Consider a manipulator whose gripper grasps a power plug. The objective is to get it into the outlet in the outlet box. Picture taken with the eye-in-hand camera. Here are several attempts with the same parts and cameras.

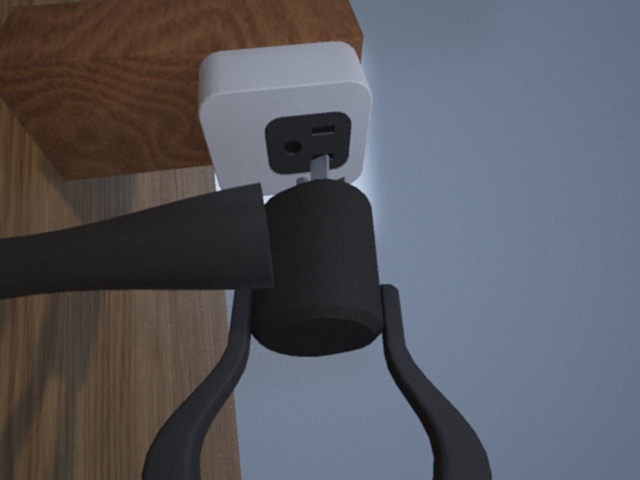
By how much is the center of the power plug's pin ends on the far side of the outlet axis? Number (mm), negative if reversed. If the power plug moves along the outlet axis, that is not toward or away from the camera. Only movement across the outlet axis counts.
4.9
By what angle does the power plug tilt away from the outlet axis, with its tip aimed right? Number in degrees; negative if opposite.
9
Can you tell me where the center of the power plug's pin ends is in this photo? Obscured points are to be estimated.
(316, 174)
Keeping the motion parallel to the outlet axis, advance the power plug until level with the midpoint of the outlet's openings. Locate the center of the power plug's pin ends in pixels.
(312, 155)
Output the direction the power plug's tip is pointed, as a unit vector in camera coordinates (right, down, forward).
[0.00, -0.83, 0.56]
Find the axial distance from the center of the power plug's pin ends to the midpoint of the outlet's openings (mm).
9.8

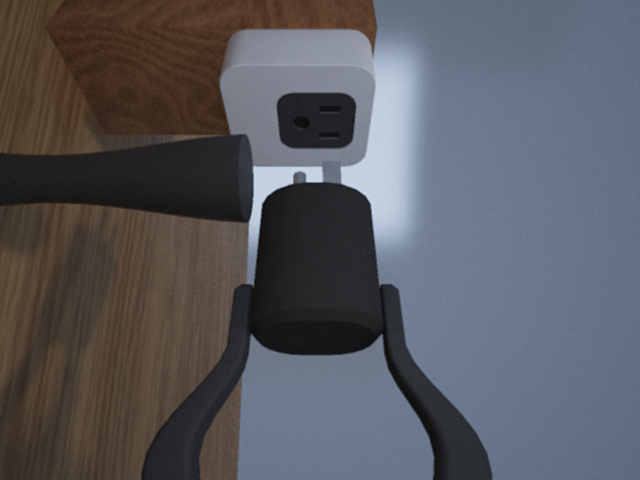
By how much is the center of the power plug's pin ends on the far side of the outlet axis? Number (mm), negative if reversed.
0.0
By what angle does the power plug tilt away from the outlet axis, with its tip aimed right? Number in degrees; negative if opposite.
0
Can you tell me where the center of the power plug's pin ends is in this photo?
(316, 174)
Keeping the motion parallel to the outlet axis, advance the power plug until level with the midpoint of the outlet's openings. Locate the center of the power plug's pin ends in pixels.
(316, 123)
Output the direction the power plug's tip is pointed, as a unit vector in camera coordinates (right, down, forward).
[0.00, -0.83, 0.56]
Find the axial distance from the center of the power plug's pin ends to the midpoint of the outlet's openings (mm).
27.6

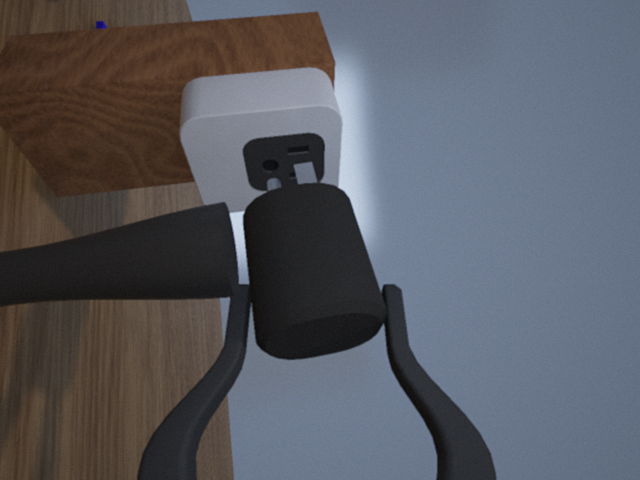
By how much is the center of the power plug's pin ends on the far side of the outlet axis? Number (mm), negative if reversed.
-3.6
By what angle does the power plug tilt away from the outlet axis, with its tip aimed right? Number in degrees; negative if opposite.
-2
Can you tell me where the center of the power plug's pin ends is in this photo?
(289, 179)
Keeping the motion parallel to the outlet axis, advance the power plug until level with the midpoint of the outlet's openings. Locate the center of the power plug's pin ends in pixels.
(285, 157)
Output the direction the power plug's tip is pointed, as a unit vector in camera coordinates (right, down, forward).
[-0.19, -0.79, 0.58]
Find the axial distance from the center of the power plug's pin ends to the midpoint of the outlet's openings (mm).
11.7

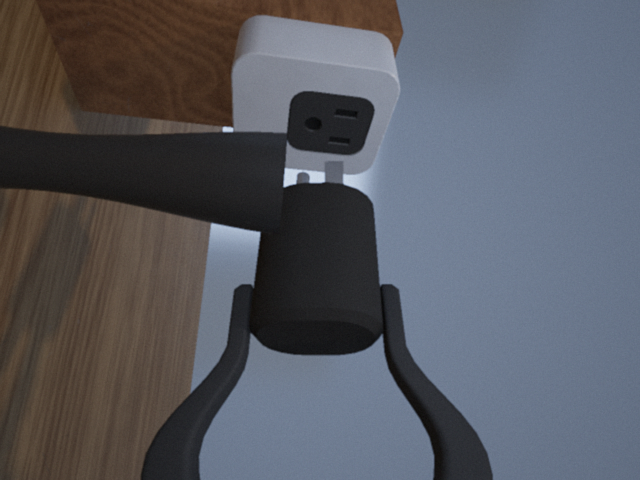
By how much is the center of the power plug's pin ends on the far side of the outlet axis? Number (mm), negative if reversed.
6.3
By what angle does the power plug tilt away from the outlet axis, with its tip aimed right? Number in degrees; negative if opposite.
1
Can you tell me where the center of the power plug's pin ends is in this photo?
(319, 175)
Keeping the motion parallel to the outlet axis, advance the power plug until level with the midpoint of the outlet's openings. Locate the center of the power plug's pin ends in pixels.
(319, 139)
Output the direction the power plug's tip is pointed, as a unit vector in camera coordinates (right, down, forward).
[0.02, -0.82, 0.57]
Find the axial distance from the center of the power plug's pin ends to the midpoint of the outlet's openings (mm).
18.3

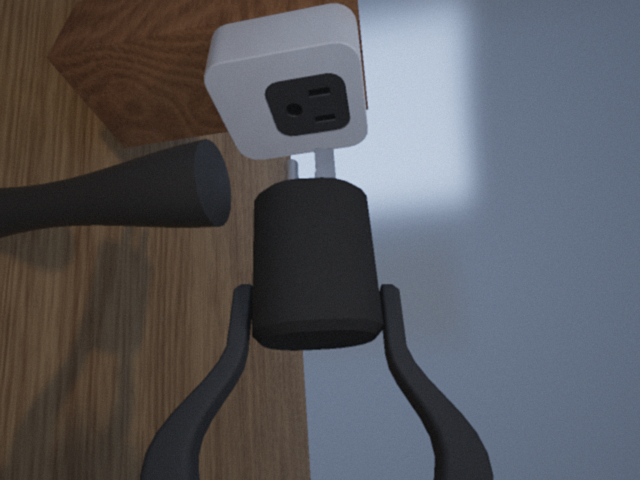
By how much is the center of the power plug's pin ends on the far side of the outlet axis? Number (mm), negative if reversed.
-2.7
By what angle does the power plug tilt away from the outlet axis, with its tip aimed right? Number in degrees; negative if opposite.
-3
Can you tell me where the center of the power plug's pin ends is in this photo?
(308, 161)
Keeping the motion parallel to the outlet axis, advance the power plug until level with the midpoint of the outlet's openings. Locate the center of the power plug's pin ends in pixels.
(308, 102)
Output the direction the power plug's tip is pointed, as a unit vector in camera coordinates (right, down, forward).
[-0.05, -0.90, 0.43]
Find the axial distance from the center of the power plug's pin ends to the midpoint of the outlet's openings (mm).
29.5

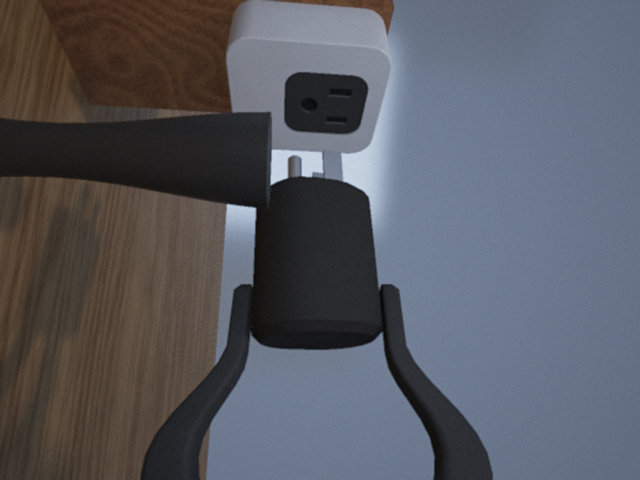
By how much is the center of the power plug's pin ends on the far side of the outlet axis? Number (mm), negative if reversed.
0.2
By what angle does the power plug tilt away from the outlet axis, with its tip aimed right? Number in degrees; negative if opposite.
-1
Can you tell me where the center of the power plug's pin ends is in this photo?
(311, 160)
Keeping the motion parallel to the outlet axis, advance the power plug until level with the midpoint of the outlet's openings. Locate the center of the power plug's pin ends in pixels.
(311, 106)
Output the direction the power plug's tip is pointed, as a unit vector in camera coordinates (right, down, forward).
[-0.03, -0.91, 0.42]
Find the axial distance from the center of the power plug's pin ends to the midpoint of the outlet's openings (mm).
27.4

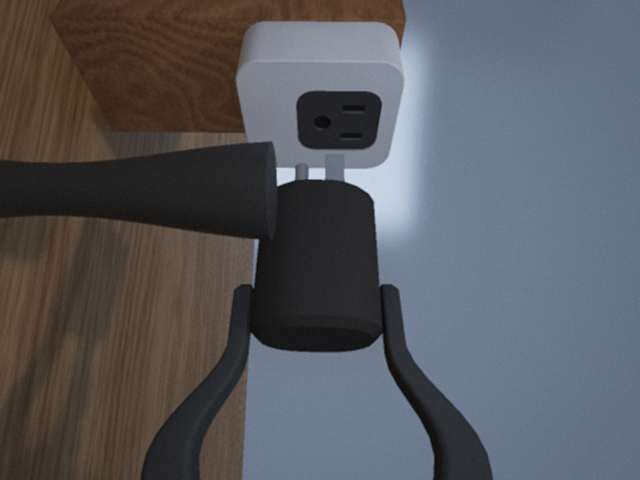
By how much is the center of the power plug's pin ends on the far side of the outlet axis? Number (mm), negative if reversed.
2.1
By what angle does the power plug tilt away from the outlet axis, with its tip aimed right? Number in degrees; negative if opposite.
0
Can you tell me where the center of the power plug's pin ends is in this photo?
(319, 166)
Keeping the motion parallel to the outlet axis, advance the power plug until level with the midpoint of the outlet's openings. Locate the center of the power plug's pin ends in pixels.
(319, 127)
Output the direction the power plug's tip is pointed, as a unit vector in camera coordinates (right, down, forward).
[0.02, -0.87, 0.49]
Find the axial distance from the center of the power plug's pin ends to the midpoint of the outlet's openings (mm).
19.6
